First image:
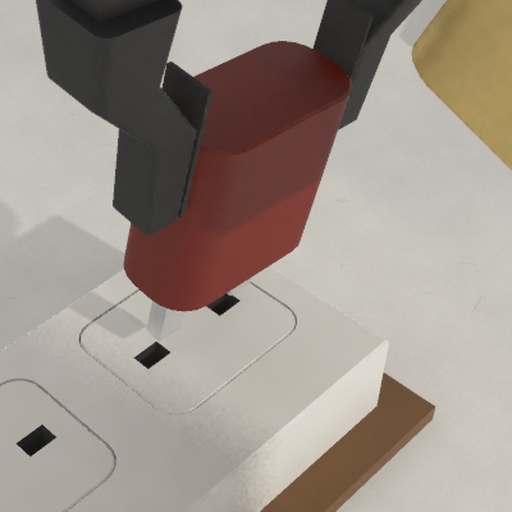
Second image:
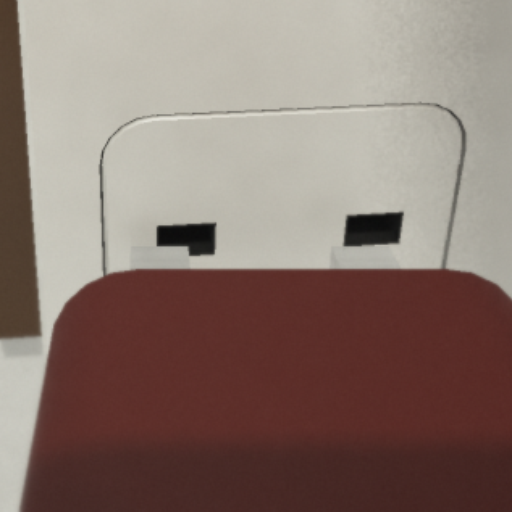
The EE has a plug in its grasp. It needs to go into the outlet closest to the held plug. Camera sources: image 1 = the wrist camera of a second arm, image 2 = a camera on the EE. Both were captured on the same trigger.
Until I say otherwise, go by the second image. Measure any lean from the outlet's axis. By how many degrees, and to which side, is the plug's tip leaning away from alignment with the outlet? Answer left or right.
2.0 degrees, right
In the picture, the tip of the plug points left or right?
right
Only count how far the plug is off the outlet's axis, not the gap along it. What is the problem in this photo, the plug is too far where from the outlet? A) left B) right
A
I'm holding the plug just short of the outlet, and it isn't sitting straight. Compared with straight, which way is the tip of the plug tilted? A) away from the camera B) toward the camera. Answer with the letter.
A
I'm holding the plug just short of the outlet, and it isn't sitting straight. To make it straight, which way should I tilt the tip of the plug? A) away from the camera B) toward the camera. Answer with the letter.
B
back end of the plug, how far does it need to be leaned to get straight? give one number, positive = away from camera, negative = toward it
+9.0°
